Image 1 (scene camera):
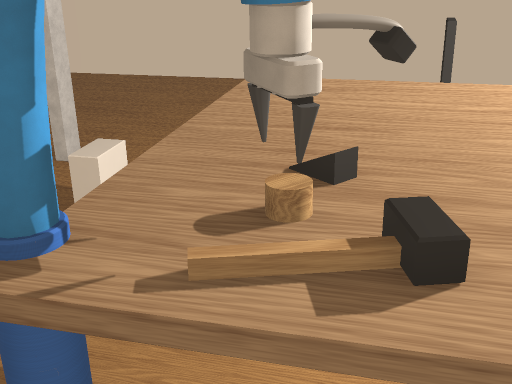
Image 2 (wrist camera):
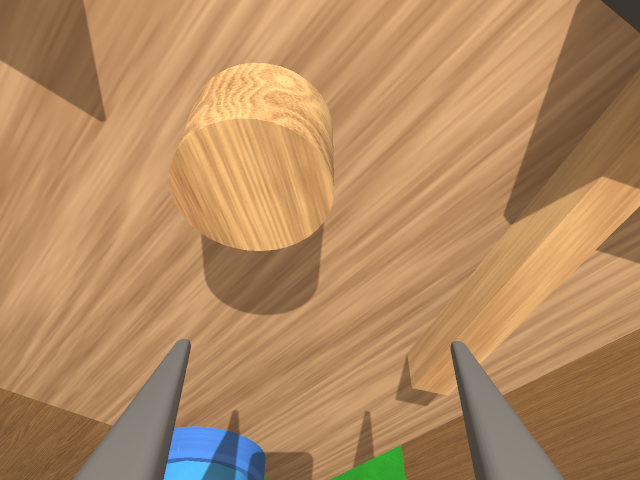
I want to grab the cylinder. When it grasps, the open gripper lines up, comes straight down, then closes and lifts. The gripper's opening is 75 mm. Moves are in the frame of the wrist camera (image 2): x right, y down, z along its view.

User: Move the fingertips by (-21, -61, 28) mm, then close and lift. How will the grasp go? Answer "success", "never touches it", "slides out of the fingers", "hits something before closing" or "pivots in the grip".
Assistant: success

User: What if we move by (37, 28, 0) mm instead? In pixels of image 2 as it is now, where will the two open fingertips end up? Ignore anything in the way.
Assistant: (318, 439) and (579, 441)
